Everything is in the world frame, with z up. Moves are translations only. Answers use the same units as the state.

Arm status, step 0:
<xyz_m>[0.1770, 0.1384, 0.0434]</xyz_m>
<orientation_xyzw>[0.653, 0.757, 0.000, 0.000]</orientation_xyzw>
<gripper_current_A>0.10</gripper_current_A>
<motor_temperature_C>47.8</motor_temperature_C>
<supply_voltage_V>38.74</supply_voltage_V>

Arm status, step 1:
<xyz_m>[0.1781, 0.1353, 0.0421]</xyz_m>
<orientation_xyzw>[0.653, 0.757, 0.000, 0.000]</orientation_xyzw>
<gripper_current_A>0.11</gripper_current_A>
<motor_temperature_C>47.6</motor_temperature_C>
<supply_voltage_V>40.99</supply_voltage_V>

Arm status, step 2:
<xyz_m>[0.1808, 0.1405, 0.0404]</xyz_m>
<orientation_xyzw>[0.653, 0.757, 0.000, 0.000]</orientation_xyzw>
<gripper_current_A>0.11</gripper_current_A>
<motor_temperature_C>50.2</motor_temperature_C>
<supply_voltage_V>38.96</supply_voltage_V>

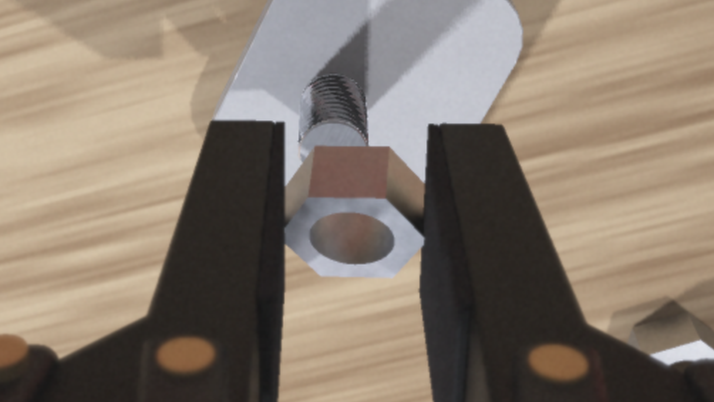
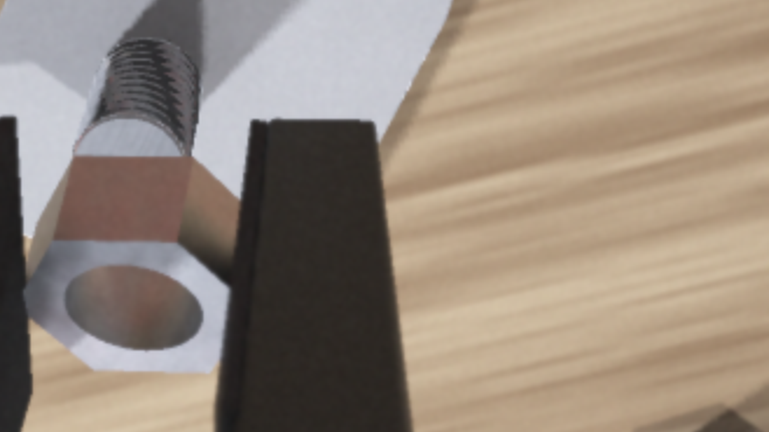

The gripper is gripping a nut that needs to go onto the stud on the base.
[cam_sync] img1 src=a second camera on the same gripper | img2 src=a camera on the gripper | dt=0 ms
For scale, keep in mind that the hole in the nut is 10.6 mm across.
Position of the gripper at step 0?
[0.1770, 0.1384, 0.0434]
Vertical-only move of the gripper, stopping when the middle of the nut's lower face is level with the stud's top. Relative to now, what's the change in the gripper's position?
[0.0000, 0.0000, -0.0102]
